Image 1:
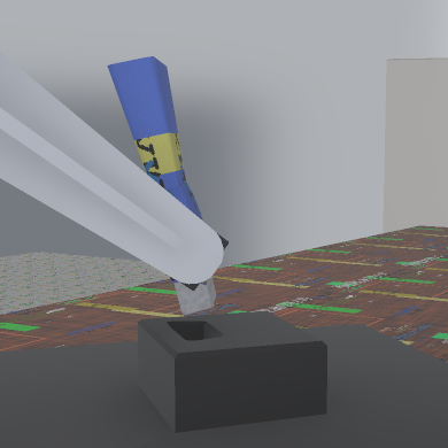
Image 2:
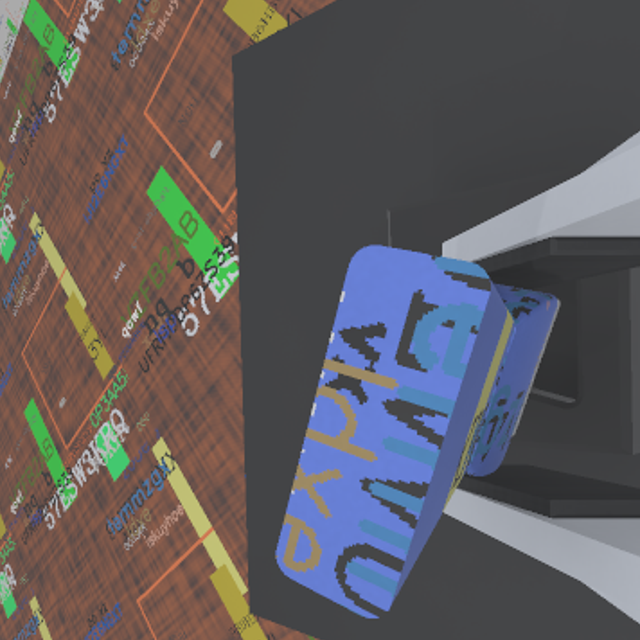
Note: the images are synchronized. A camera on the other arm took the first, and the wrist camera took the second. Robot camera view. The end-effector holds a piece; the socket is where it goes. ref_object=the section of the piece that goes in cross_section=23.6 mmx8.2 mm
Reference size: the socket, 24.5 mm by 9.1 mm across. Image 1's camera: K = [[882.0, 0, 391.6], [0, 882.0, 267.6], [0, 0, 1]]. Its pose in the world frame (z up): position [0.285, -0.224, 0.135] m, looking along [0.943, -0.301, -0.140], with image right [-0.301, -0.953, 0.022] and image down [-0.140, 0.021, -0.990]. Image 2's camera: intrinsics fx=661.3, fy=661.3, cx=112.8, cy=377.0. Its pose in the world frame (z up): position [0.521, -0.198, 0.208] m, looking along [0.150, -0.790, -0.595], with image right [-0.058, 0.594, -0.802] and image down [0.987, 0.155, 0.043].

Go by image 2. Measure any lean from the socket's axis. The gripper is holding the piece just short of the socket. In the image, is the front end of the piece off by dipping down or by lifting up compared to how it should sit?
up
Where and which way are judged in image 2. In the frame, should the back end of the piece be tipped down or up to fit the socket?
up
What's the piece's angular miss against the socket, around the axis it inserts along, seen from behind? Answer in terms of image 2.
19 degrees clockwise
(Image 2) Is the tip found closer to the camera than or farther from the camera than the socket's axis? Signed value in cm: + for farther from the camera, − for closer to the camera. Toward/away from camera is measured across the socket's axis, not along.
0.29
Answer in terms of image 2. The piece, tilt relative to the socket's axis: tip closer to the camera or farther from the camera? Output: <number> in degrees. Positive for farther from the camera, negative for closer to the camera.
13
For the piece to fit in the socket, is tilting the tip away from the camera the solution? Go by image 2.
No
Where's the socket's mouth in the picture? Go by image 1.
[195, 329]
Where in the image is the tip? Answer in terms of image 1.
[200, 304]
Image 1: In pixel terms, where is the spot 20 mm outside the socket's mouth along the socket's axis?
[194, 256]
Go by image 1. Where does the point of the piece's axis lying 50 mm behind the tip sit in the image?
[154, 127]
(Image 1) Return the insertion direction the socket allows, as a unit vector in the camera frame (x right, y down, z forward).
[-0.02, 0.99, 0.14]
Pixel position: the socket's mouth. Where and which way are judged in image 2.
[543, 329]
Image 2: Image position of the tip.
[510, 363]
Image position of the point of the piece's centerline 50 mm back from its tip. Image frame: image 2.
[422, 410]
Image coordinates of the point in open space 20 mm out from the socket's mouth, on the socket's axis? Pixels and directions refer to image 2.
[488, 329]
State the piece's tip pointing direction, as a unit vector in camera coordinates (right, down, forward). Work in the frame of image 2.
[0.65, -0.12, 0.75]
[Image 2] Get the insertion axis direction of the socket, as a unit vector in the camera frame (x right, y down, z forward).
[0.80, -0.04, 0.60]
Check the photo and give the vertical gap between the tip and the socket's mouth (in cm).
0.58 cm
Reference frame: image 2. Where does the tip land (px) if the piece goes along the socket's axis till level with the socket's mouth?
[525, 362]
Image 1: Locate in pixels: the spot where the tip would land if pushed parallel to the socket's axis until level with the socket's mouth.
[200, 324]
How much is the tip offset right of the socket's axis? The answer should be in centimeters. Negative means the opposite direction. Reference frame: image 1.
0.15
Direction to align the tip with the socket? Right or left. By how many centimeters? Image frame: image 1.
left, 0.15 cm
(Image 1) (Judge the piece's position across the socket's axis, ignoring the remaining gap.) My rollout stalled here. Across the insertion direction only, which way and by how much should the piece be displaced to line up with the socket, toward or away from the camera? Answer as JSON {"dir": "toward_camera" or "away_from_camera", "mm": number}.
{"dir": "toward_camera", "mm": 6.0}
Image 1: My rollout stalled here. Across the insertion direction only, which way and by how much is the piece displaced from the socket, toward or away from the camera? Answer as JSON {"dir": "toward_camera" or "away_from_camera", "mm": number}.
{"dir": "away_from_camera", "mm": 6.0}
